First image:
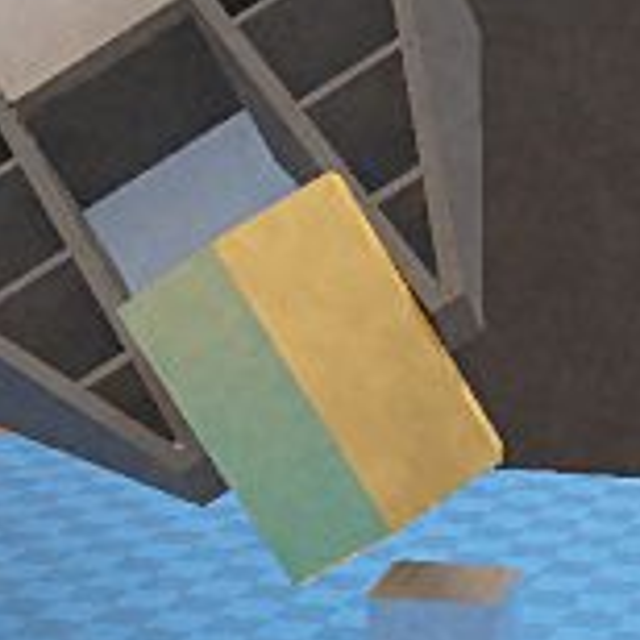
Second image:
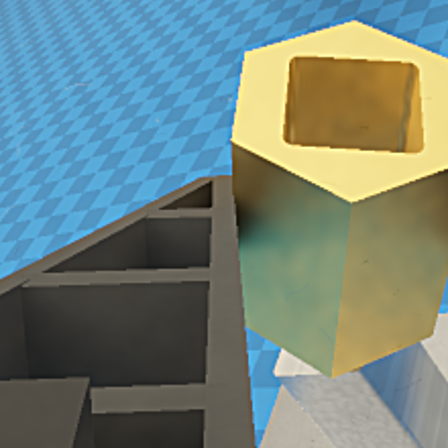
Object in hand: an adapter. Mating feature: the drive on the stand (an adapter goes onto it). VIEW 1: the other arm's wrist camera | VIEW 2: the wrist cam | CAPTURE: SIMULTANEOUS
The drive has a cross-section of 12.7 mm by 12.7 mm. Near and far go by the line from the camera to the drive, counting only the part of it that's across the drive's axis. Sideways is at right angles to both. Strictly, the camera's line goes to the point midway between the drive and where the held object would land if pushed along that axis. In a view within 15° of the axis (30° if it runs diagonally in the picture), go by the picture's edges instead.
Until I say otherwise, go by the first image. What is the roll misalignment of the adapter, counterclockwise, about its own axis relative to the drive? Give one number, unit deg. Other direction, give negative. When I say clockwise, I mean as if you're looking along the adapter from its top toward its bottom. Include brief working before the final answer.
Across its bottom, its midline runs from [301, 576] to [503, 452]
Matched to the drive, that would run from [306, 570] to [500, 457]
So it's rolled about 14° counterclockwise
So: 14
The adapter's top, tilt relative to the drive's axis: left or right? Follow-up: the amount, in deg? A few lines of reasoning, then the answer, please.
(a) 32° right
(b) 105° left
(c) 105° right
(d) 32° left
Bottom at [401, 515]
20 mm back along its center line: [285, 329]
If it were straight, that would be at [399, 299]
The difference has a component of 115.5 px left
At about 10.99 px/mm, that's 115.5 / 10.99 = 10.5 mm
Its top leans asin(10.5 / 20) = 32° that way, so its bottom points right
So: d
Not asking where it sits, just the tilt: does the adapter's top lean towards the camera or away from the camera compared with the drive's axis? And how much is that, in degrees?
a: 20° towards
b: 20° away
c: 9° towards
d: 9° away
d
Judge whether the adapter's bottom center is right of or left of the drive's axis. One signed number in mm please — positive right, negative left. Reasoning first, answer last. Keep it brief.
Bottom at [401, 515], drive at [445, 581]
Gap along the axis ≈ 6.7 mm
Pushed straight on, it lands at [402, 583]
Its miss has a component of 43.6 px left
Scale that way ≈ 10.44 px/mm
Offset = 43.6 / 10.44 = 4.2 mm
So: -4.2
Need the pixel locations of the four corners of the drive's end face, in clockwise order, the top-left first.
[397, 559], [523, 567], [497, 606], [364, 596]
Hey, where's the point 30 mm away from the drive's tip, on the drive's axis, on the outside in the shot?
[445, 261]
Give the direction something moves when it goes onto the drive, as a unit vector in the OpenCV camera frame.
[-0.01, 0.92, 0.40]
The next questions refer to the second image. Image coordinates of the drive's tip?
[329, 330]
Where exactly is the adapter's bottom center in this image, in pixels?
[334, 282]
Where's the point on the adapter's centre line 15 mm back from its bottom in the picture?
[343, 198]
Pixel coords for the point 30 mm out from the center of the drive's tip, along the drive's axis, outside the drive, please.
[199, 157]
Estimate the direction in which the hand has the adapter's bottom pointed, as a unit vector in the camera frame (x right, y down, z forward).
[0.00, 0.74, 0.68]
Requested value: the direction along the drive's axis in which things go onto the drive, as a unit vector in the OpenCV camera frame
[0.51, 0.74, 0.44]
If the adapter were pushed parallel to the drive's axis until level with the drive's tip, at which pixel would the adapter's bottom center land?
[359, 318]
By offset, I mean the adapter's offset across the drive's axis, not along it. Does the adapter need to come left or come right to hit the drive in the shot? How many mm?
Left, 3.9 mm
